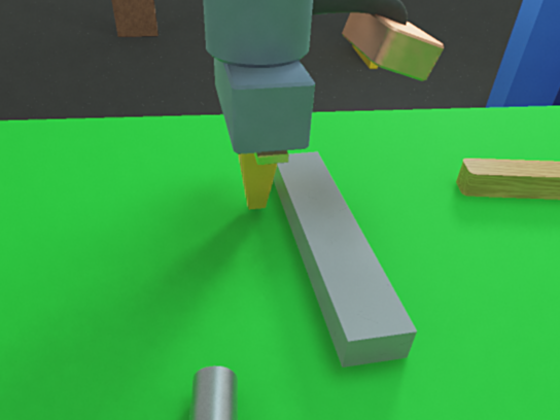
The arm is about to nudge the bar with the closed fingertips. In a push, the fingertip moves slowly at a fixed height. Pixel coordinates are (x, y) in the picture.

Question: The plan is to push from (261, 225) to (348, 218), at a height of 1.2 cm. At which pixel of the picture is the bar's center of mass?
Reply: (327, 236)

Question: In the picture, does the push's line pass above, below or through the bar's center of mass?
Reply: Above it

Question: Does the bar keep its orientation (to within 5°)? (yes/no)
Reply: no
